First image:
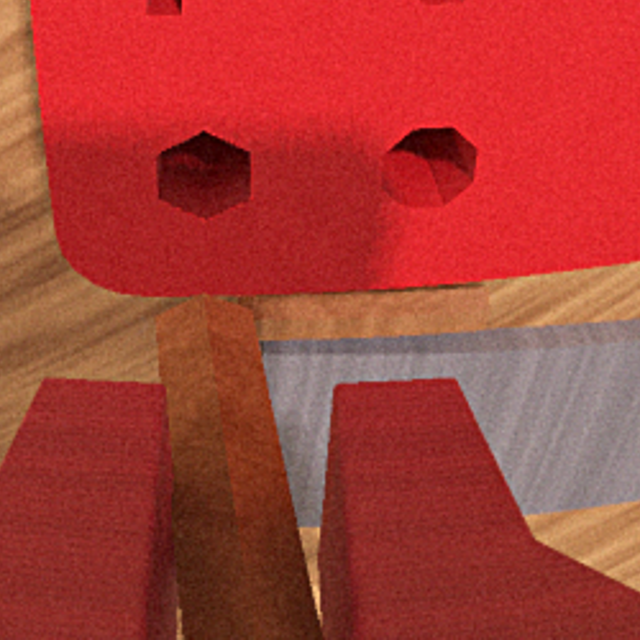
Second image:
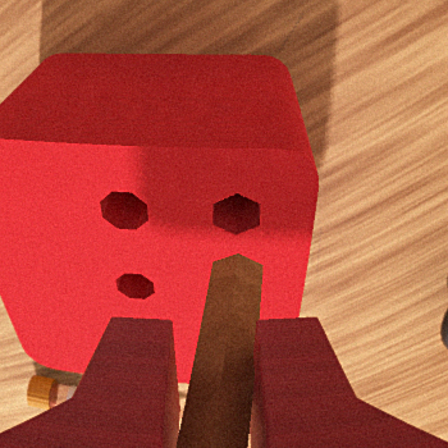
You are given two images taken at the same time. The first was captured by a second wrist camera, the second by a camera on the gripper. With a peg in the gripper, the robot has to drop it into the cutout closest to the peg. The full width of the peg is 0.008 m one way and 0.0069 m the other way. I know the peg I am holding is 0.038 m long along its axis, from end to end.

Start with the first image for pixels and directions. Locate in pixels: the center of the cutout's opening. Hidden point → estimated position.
(204, 177)

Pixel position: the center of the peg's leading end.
(204, 331)

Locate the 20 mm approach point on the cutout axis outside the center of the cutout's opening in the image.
(204, 332)

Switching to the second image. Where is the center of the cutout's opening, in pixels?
(236, 215)

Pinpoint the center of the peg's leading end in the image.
(237, 272)

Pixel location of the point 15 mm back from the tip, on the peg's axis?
(226, 358)

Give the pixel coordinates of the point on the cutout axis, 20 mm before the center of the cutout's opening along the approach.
(236, 302)

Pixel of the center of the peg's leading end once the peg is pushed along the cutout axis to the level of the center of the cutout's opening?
(237, 201)

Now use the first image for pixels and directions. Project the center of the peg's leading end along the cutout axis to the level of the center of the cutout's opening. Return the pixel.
(204, 205)

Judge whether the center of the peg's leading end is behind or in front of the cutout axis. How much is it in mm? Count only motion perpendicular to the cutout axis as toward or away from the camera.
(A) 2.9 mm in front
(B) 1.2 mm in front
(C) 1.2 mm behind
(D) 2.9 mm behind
D

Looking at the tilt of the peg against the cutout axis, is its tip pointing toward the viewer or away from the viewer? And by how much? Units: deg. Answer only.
1° away

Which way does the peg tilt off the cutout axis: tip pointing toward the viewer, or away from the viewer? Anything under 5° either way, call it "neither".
neither
